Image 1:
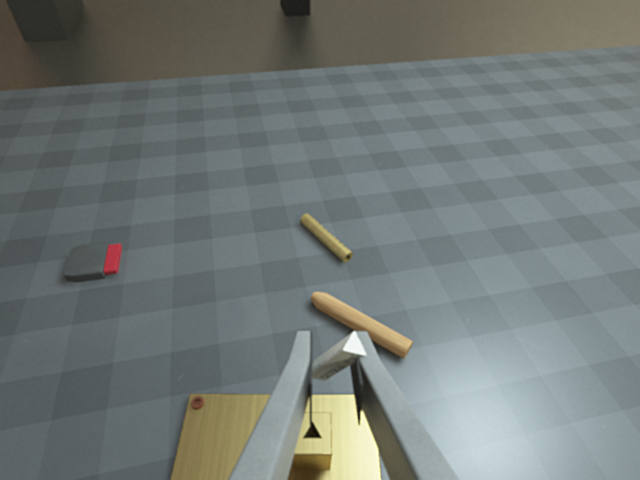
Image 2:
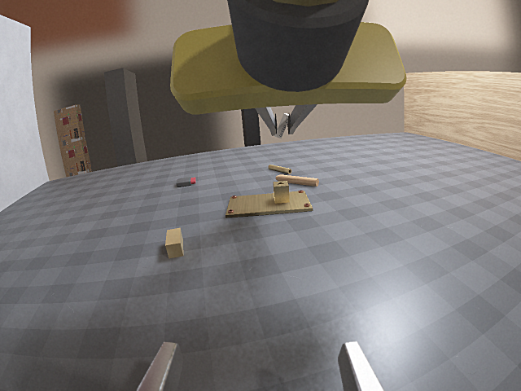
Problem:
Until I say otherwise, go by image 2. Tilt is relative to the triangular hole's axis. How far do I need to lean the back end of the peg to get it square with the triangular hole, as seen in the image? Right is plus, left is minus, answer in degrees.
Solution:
-25.8°
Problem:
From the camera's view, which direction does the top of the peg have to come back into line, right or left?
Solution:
Left
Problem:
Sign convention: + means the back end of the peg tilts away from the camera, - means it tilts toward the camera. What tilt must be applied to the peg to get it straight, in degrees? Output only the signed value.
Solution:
+7.9
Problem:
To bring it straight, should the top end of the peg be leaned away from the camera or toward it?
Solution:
Lean it 7.9 degrees away from the camera.
